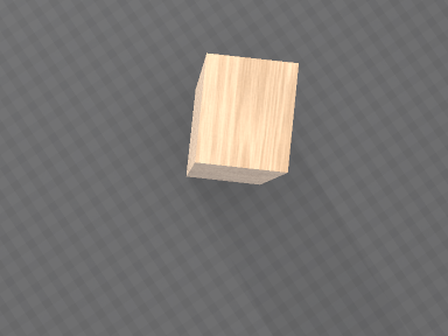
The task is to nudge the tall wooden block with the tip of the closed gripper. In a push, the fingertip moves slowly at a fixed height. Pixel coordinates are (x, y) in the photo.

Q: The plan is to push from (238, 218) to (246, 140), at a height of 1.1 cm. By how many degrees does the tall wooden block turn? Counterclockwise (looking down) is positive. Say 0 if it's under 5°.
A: 50

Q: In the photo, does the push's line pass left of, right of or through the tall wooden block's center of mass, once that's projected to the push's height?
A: Right of it

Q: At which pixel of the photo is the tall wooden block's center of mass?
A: (236, 126)

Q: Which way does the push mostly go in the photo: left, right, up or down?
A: up
